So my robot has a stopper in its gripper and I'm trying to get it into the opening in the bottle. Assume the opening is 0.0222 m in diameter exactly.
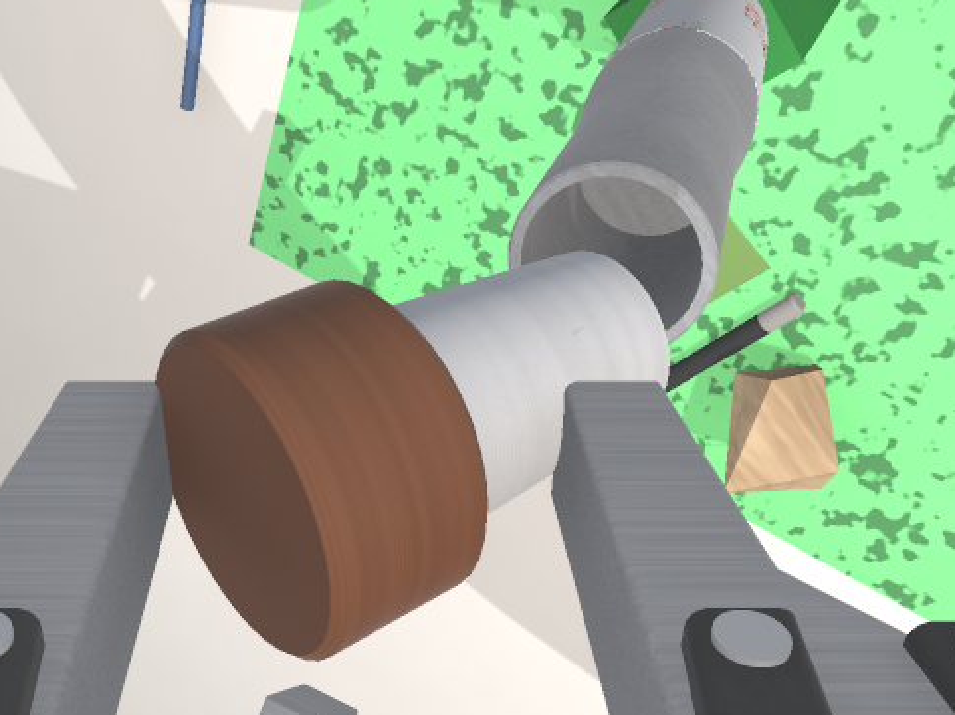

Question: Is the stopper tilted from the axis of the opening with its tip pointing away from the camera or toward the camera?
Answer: toward
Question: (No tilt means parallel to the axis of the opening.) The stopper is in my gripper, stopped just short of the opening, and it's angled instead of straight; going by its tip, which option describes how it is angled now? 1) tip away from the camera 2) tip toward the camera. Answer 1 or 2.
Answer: 2
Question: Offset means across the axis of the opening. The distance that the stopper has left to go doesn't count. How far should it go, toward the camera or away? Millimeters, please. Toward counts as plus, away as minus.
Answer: -1.9 mm
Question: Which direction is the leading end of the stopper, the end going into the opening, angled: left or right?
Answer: right
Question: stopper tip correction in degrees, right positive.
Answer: -32
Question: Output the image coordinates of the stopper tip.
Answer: [597, 337]
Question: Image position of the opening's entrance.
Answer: [609, 264]
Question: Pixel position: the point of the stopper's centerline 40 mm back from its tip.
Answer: [273, 484]
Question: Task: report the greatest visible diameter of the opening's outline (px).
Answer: 182 px
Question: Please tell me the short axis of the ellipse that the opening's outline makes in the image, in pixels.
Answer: 168 px
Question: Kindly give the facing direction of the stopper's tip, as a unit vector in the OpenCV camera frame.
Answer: [0.80, -0.33, 0.50]
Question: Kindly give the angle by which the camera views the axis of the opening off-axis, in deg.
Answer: 22°
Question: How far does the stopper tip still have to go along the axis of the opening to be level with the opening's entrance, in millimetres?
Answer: 24.9 mm
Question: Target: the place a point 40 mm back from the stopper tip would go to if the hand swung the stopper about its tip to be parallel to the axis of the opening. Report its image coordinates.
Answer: [515, 556]
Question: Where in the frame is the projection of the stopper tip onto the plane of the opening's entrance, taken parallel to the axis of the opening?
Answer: [628, 255]
